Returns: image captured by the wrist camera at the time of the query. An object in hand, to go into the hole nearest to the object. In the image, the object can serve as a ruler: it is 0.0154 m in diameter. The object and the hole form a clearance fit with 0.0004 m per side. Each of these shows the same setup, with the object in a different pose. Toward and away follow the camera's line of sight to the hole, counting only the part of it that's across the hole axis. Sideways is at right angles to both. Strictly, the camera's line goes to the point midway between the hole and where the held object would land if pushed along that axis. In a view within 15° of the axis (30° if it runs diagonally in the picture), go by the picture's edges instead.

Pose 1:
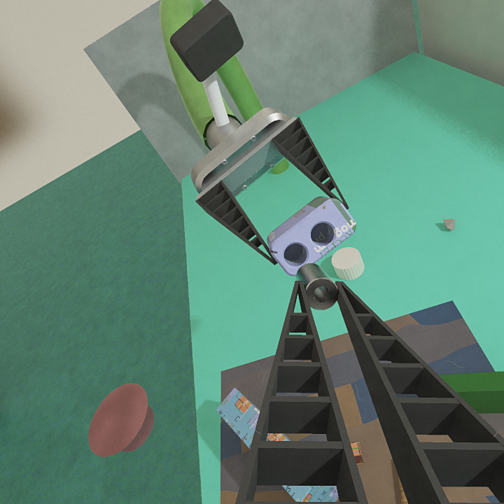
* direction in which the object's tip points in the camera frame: [-0.01, -0.18, 0.98]

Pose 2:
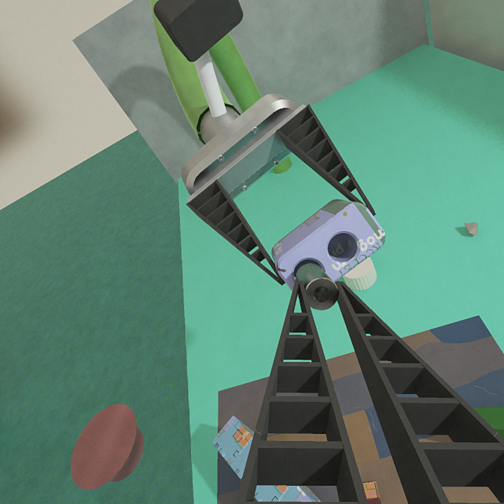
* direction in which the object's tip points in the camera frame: [-0.01, -0.18, 0.98]

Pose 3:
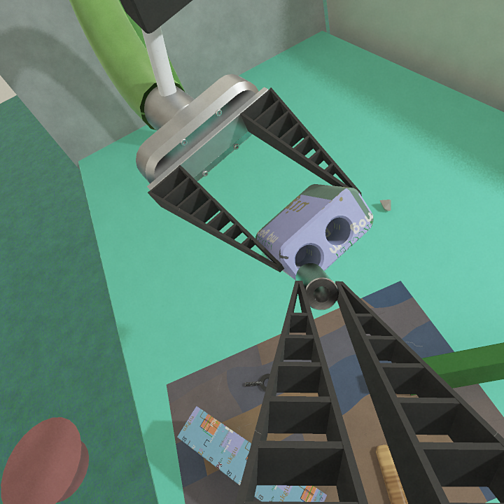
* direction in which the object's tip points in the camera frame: [-0.01, -0.18, 0.98]

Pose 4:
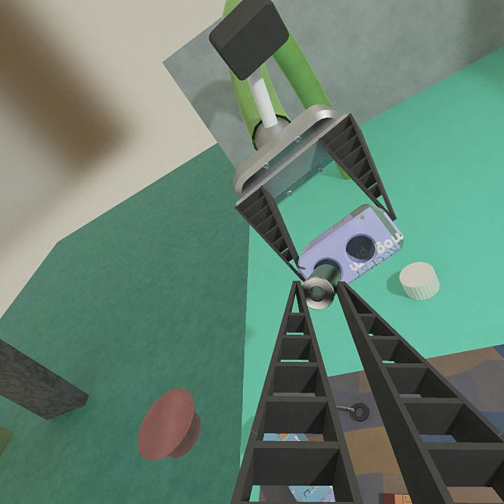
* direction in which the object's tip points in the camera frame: [0.33, -0.15, 0.93]

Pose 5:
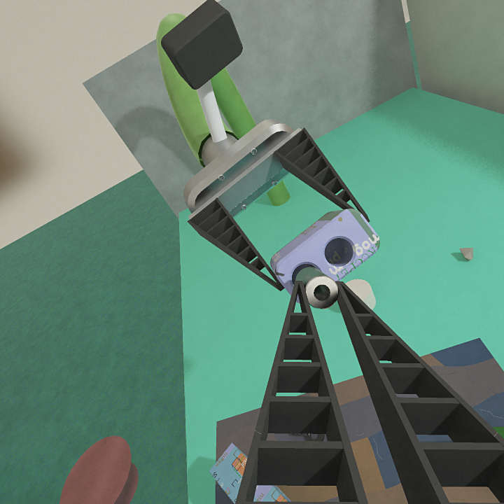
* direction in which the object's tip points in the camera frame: [-0.02, -0.08, 1.00]

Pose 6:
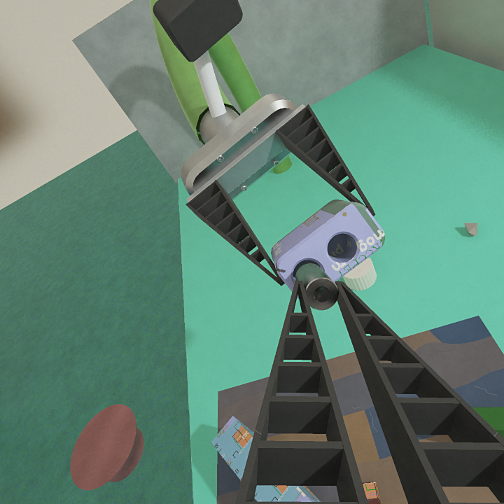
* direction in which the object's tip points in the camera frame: [-0.02, -0.18, 0.98]

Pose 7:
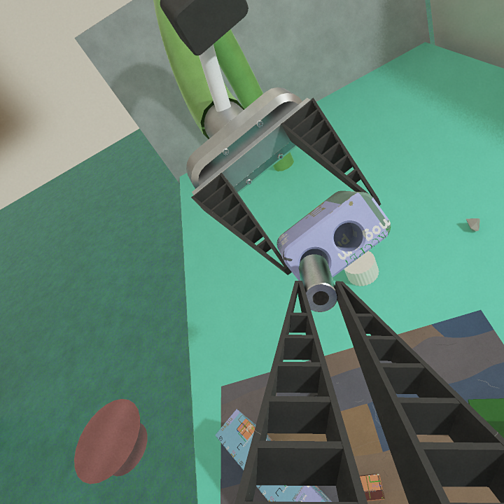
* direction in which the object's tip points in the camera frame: [0.05, -0.41, 0.91]

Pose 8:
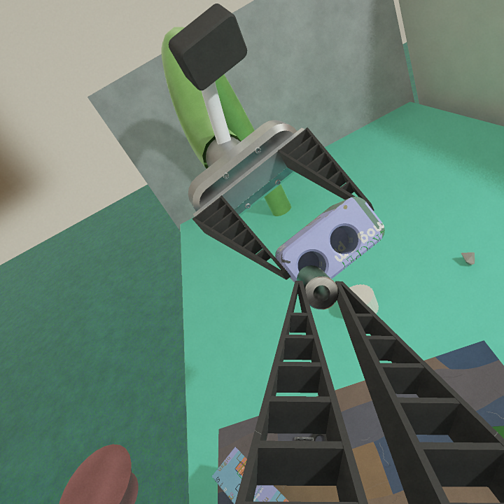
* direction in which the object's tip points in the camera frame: [0.01, -0.13, 0.99]
